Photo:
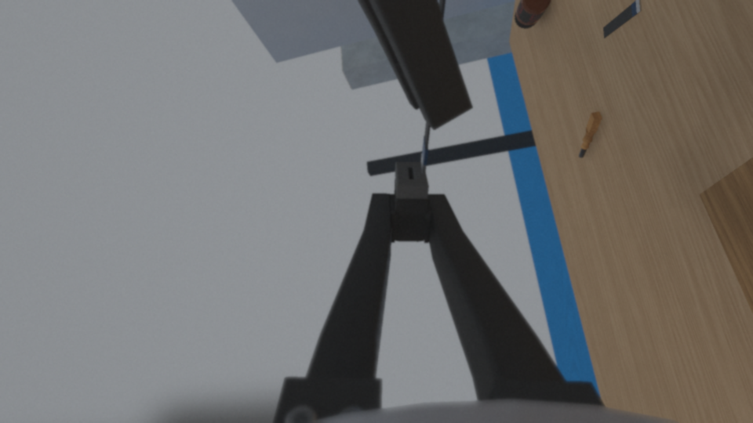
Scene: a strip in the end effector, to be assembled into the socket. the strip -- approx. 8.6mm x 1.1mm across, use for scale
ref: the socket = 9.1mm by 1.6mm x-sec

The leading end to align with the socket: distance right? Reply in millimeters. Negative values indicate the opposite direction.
-4
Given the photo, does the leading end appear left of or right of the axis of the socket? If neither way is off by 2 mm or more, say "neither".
right
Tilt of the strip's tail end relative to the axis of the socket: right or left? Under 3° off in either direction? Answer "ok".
ok
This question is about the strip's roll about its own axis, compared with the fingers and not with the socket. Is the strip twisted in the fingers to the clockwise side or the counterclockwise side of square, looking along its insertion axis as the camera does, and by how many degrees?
the clockwise side, 14 degrees
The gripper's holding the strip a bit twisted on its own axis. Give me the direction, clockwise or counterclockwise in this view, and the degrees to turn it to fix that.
Counterclockwise, 14°
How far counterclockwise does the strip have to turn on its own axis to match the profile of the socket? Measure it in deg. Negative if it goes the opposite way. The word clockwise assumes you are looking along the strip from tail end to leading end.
2
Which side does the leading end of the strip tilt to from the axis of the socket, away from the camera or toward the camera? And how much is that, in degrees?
away, 8°
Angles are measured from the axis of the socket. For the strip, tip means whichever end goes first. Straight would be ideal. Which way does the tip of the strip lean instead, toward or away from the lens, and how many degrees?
Away from the lens, 8°
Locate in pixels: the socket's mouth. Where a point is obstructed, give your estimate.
(411, 172)
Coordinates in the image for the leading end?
(423, 168)
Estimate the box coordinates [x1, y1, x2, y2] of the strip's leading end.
[420, 161, 425, 175]
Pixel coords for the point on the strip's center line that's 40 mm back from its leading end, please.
(437, 43)
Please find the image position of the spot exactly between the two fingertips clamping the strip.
(437, 105)
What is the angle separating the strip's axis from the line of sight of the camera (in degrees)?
56°
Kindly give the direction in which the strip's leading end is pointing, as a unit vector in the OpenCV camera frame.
[-0.01, 0.74, 0.67]
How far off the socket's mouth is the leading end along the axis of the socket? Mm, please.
1 mm
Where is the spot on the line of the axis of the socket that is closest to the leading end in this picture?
(411, 169)
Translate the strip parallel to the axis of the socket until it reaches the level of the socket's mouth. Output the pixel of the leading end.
(422, 170)
